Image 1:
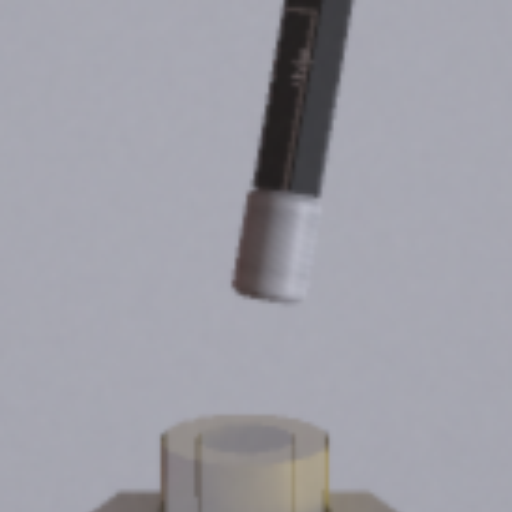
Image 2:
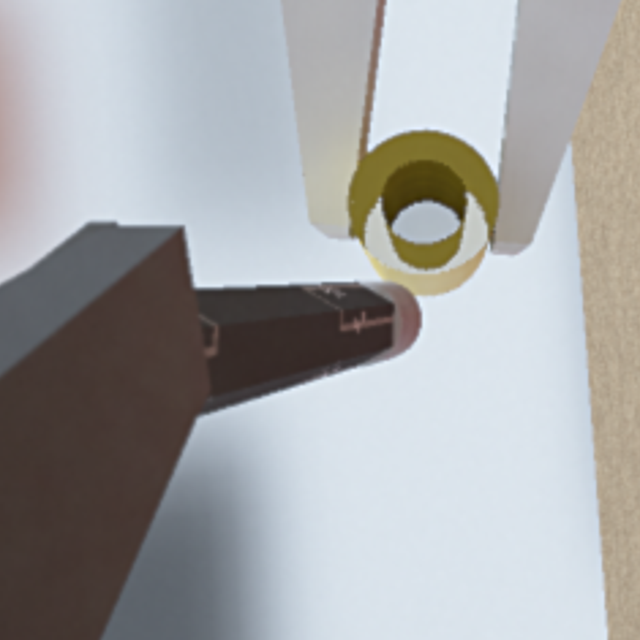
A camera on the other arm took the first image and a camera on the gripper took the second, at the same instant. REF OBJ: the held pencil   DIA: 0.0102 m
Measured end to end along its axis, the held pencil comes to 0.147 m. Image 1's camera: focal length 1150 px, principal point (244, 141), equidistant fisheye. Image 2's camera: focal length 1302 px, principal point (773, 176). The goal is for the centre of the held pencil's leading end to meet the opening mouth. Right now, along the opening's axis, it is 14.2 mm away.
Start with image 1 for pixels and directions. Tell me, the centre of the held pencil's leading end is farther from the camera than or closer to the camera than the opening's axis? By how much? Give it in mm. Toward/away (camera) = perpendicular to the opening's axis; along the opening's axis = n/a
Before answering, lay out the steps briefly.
Leading end at (267, 298), opening at (245, 438)
Gap along the axis ≈ 14.2 mm
Pushed straight in, it lands at (266, 398)
Its miss has a component of 39.4 px farther from the camera
Scale that way ≈ 2.2 px/mm
Offset = 39.4 / 2.2 = 17.9 mm
=> Farther, 17.9 mm
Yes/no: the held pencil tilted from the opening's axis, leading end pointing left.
Yes
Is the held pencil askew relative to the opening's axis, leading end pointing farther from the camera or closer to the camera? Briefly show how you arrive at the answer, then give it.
If it were straight, the held pencil would be seen about 79° from end-on
It's seen about 85° from end-on
Its tail end leans 85 - 79 = 6° farther from the camera, so its leading end points closer to the camera
=> Closer
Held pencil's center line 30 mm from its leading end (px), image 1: (304, 82)
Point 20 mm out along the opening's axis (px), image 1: (246, 279)
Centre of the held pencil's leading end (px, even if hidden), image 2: (383, 319)
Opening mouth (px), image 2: (424, 201)
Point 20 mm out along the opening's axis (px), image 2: (423, 179)
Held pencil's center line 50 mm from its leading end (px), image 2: (259, 342)
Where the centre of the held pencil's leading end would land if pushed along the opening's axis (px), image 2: (387, 325)
